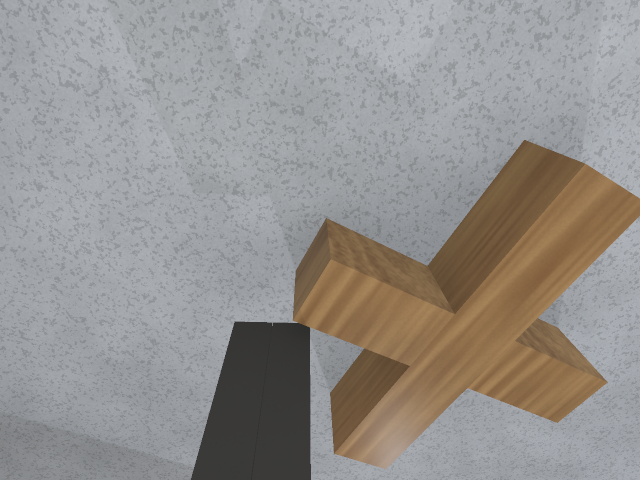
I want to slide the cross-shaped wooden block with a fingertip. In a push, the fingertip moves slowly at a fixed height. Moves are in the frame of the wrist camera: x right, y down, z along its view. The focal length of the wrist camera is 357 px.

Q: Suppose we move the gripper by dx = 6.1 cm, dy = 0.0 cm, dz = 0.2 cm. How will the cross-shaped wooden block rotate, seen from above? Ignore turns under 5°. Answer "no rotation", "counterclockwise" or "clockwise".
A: clockwise
